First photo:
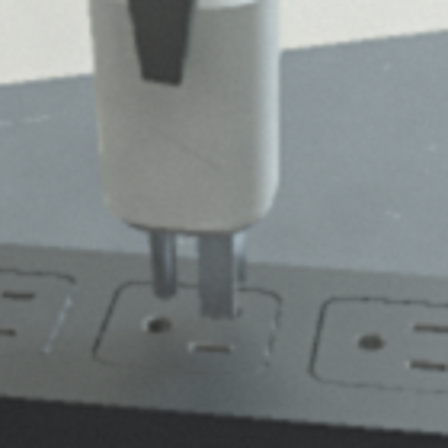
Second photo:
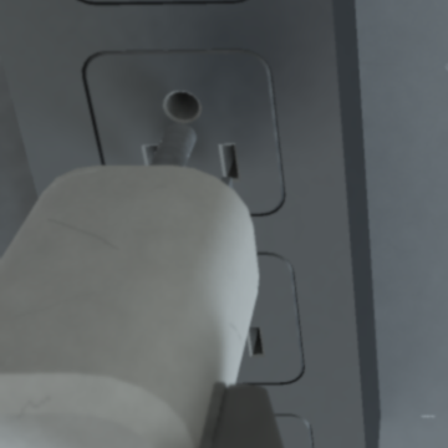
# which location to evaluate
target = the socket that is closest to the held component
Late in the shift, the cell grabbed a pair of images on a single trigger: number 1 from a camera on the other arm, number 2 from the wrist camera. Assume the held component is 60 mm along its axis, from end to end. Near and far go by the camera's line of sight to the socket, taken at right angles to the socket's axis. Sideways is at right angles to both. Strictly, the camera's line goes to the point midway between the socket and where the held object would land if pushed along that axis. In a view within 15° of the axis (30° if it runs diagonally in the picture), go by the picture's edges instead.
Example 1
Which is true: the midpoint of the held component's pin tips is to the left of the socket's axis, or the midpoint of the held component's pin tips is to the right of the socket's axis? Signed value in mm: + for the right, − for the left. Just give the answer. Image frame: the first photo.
1.6

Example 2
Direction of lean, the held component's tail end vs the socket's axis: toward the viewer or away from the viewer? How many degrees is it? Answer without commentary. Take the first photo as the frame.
0 deg

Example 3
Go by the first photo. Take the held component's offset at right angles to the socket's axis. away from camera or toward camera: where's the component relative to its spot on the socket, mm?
away from camera, 0.7 mm
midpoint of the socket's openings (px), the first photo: (189, 326)
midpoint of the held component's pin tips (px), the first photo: (196, 296)
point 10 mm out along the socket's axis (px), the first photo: (187, 278)
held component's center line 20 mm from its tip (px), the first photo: (192, 194)
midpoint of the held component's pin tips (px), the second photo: (186, 165)
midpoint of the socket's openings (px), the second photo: (187, 137)
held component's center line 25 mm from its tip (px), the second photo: (142, 269)
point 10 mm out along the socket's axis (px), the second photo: (172, 172)
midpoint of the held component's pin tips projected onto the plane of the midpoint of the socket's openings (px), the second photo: (194, 145)
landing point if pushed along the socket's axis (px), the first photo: (197, 324)
